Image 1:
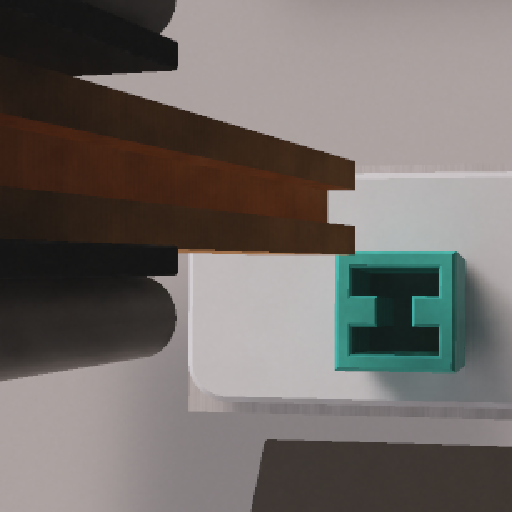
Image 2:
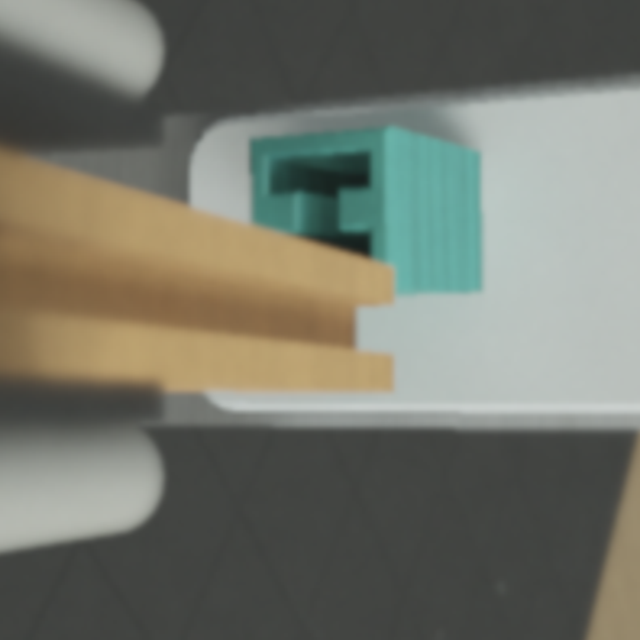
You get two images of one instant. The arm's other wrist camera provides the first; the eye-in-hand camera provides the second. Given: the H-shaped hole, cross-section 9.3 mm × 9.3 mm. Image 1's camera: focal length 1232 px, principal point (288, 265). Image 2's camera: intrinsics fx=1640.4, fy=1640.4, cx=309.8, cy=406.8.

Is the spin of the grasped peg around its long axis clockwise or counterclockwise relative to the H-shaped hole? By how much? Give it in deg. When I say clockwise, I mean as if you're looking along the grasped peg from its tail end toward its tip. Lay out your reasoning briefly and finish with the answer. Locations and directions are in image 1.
Across its tip, its midline runs from (312, 248) to (312, 169)
Matched to the H-shaped hole, that would run from (312, 248) to (312, 169)
So it's rolled about 0°
Final answer: 0 degrees

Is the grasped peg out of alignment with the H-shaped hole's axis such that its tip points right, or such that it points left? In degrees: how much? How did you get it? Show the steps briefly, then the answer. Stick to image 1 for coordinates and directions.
Tip at (312, 209)
50 mm back along its center line: (60, 172)
If it were straight, that would be at (166, 135)
The difference has a component of 108.2 px left
At about 16.09 px/mm, that's 108.2 / 16.09 = 6.7 mm
Its tail end leans asin(6.7 / 50) = 8° that way, so its tip points right
Final answer: right, 8 degrees

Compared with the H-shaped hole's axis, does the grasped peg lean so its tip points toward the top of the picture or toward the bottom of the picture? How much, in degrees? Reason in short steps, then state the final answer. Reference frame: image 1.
Tip at (312, 209)
50 mm back along its center line: (60, 172)
If it were straight, that would be at (166, 135)
The difference has a component of 33.6 px toward the bottom of the picture
At about 16.71 px/mm, that's 33.6 / 16.71 = 2.0 mm
Its tail end leans asin(2.0 / 50) = 2° that way, so its tip points toward the top of the picture
Final answer: up, 2 degrees

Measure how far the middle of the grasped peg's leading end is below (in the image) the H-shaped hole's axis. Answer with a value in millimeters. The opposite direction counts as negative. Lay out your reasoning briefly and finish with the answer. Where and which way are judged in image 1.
Tip at (312, 209), H-shaped hole at (394, 311)
Gap along the axis ≈ 11.3 mm
Pushed straight in, it lands at (330, 218)
Its miss has a component of 93.8 px toward the top of the picture
Scale that way ≈ 9.33 px/mm
Offset = 93.8 / 9.33 = 10.1 mm
Final answer: -10.1
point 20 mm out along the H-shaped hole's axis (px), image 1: (370, 310)
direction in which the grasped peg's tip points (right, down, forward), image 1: [0.32, 0.00, 0.95]
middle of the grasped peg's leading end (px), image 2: (337, 331)
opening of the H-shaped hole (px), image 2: (317, 210)
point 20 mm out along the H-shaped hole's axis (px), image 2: (193, 192)
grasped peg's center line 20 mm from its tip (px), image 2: (239, 317)
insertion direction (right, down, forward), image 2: [0.44, -0.04, 0.90]
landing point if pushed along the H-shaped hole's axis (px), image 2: (397, 331)

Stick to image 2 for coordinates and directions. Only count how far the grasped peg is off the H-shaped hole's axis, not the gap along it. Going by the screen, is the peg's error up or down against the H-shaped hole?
The error is down on the screen.
